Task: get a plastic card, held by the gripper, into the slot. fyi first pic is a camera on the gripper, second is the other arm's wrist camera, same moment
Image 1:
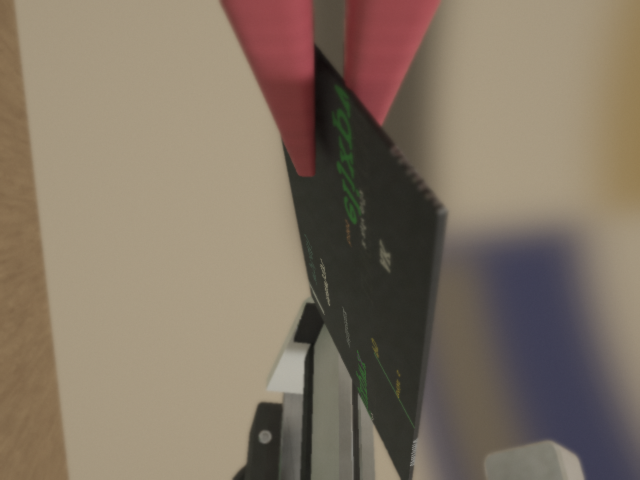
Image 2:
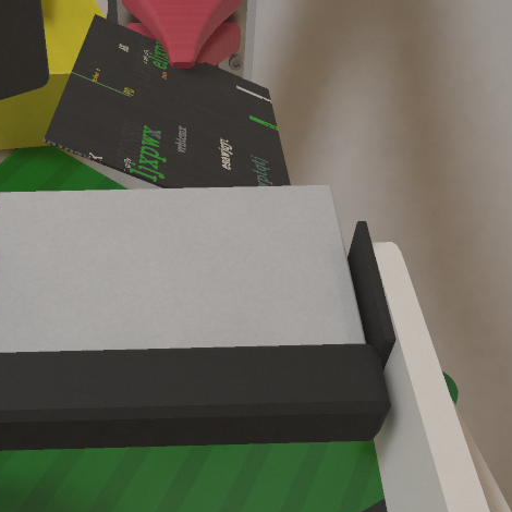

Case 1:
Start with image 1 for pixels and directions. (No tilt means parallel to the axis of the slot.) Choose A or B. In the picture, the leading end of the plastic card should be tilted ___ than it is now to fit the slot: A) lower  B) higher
B

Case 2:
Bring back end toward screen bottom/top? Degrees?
Toward screen bottom, 3°

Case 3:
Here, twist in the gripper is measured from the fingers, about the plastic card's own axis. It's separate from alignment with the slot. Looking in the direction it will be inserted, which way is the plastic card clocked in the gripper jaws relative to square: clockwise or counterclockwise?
Counterclockwise

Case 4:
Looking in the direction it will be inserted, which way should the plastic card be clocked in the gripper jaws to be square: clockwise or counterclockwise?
Clockwise

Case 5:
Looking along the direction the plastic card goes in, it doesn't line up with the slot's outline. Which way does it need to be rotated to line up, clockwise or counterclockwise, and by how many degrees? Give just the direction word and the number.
clockwise 23

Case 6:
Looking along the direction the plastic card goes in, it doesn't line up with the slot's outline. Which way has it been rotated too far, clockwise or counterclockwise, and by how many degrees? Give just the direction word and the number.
counterclockwise 23

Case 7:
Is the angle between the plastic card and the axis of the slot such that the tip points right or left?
Right

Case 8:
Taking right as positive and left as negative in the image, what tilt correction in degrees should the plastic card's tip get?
-16°

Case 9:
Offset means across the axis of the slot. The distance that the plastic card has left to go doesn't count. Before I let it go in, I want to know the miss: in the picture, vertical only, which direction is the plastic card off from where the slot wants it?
Up

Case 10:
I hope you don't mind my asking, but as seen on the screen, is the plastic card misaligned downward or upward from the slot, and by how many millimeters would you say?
Upward, 2.7 mm

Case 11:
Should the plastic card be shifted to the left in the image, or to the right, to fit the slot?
It should be shifted to the right.

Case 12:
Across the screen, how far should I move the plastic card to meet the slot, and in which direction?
1.4 mm to the right
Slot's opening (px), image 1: (355, 399)
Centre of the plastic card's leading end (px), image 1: (354, 380)
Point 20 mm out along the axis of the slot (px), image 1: (378, 366)
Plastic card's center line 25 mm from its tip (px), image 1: (348, 327)
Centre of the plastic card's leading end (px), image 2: (178, 192)
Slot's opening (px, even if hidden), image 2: (164, 205)
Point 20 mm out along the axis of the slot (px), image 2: (162, 135)
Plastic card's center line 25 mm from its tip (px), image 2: (180, 139)
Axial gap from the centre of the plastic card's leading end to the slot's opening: 4.8 mm
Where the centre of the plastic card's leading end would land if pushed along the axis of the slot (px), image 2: (178, 210)
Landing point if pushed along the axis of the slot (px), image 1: (349, 388)

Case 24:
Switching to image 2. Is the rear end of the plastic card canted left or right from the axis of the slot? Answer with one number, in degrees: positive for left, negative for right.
-2

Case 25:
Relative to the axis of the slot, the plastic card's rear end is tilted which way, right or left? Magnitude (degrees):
2° right
